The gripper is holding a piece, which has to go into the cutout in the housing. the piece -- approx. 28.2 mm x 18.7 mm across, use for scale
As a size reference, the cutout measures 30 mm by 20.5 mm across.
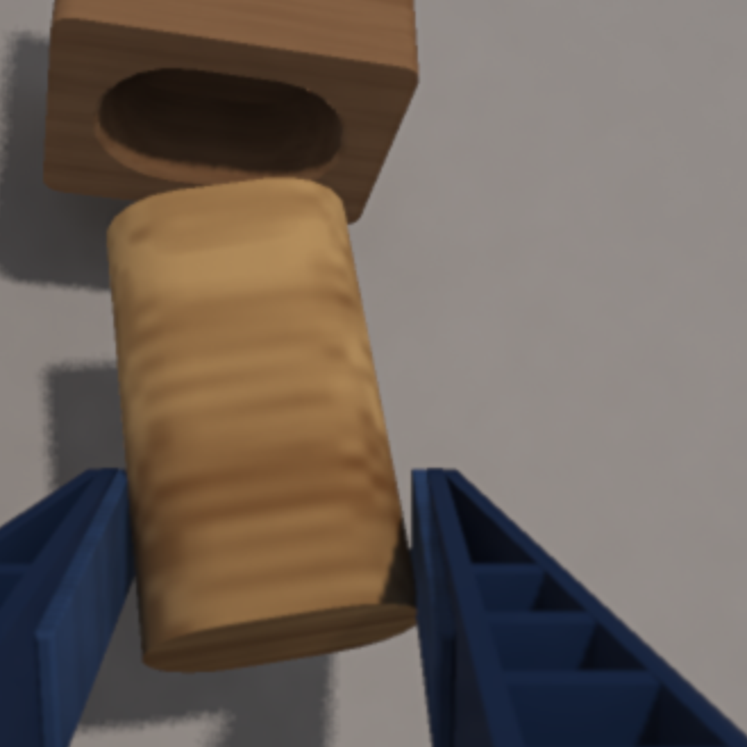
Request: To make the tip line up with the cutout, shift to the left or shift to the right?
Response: left
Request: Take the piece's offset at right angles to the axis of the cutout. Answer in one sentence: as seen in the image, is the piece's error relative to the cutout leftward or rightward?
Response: Its error is rightward.
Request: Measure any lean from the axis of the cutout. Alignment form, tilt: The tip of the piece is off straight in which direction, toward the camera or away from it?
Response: The tip is off straight by 2° toward the camera.
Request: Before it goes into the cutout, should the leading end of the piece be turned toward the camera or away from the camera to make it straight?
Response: away
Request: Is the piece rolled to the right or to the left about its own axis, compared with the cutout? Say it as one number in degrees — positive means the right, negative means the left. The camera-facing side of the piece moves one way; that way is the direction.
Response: -13
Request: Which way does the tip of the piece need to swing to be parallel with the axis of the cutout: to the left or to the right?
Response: right
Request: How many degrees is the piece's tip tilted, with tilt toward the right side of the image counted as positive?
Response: -8°
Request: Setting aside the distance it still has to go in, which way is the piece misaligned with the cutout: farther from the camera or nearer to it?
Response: Farther
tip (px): [226, 229]
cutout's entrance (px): [221, 133]
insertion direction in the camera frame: [-0.02, -0.86, 0.51]
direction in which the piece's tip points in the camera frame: [-0.16, -0.87, 0.46]
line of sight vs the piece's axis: 58°
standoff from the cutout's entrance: 13 mm
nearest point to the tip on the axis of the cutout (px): [218, 223]
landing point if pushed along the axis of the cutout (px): [230, 139]
